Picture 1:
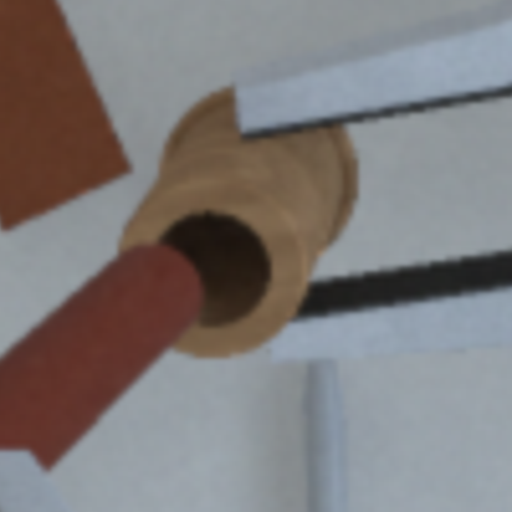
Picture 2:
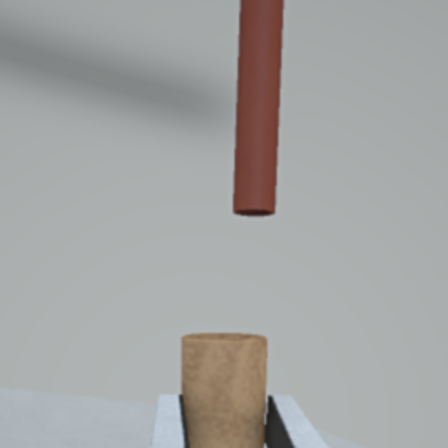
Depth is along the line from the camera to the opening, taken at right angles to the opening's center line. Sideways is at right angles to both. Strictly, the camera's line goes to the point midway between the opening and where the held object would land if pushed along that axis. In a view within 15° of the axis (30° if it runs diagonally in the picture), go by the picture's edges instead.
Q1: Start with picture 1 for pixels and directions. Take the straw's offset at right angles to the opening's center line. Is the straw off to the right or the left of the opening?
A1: It's off to the left.
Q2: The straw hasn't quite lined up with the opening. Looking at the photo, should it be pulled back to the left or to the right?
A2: It should be pulled back to the right.
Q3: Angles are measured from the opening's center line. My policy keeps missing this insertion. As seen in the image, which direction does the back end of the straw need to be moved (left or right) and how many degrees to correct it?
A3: Right, 6.6 degrees
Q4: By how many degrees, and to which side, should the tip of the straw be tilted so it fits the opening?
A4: 6.6° to the left
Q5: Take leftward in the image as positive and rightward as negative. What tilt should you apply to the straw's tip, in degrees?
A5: 6.6°
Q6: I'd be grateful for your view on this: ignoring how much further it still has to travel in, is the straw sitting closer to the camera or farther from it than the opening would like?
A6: closer
